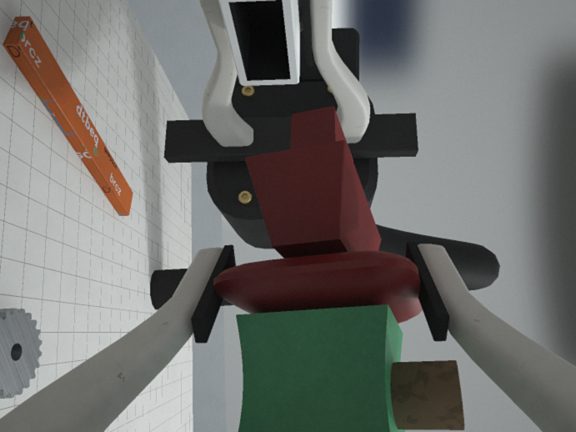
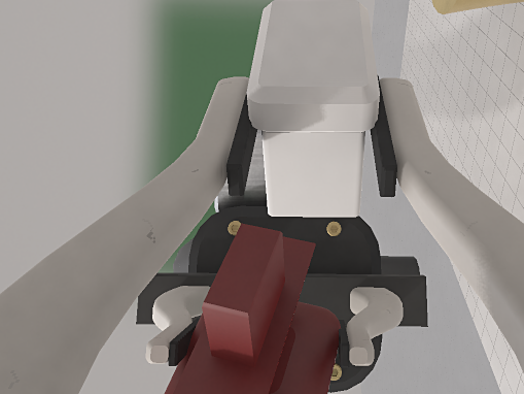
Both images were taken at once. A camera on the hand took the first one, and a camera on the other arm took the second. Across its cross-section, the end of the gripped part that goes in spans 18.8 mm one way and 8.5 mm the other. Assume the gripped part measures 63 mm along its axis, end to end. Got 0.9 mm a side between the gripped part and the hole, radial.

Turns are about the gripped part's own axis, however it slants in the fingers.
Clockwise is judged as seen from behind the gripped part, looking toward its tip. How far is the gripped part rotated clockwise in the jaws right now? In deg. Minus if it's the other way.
-14
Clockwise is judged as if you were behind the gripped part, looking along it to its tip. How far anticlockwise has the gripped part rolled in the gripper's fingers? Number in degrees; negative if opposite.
+14
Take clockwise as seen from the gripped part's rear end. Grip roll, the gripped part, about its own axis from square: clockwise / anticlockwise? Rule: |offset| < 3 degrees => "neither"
anticlockwise
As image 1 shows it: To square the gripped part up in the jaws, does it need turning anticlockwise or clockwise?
clockwise
